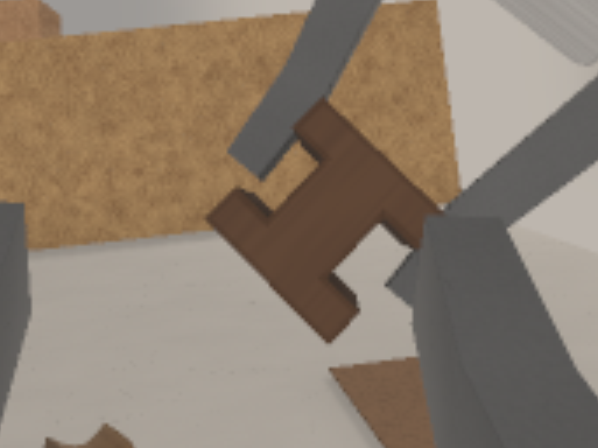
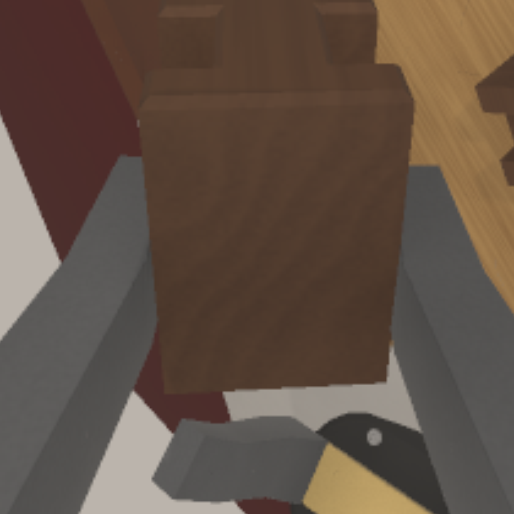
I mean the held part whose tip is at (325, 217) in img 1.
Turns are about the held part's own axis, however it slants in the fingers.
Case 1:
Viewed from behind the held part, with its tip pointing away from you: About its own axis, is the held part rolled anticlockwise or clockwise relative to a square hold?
anticlockwise

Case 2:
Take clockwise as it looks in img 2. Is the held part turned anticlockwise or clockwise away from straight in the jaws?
anticlockwise

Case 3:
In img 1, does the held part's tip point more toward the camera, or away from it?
toward
